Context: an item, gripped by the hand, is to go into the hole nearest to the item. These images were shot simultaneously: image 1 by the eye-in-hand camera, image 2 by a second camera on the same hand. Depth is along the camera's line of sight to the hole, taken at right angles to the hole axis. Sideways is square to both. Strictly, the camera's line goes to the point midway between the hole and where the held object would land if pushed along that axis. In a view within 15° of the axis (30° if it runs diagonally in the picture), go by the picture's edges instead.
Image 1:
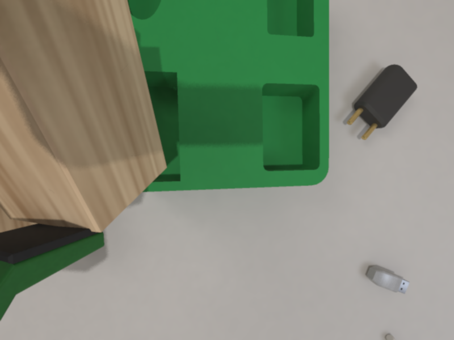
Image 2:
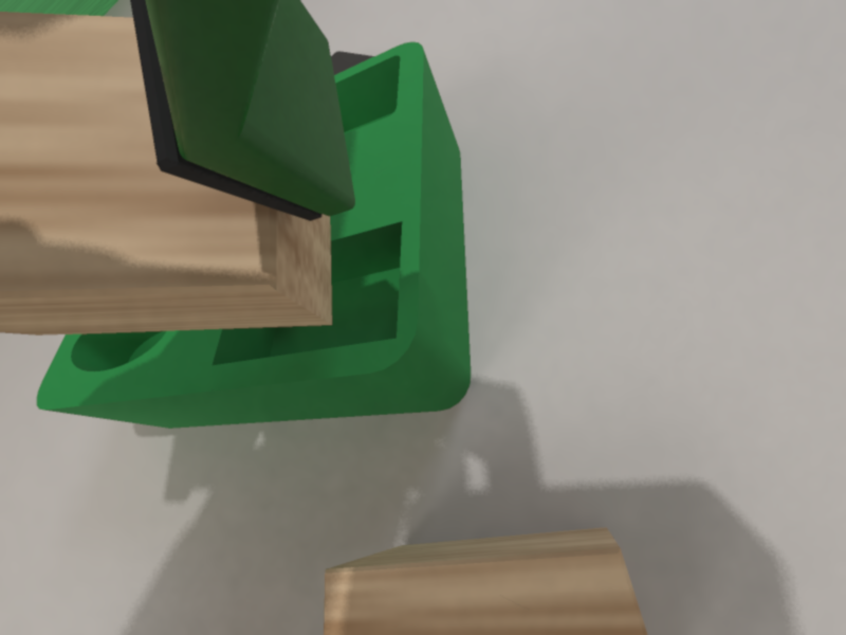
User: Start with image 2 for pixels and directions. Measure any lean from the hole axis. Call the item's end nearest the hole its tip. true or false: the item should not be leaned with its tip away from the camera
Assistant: true
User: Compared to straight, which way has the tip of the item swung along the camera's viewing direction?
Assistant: Away from the camera
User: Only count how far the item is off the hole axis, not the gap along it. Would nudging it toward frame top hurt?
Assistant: No
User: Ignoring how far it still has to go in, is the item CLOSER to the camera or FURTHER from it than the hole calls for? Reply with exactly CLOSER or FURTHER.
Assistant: FURTHER
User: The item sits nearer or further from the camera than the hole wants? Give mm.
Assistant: Further, 2.5 mm.
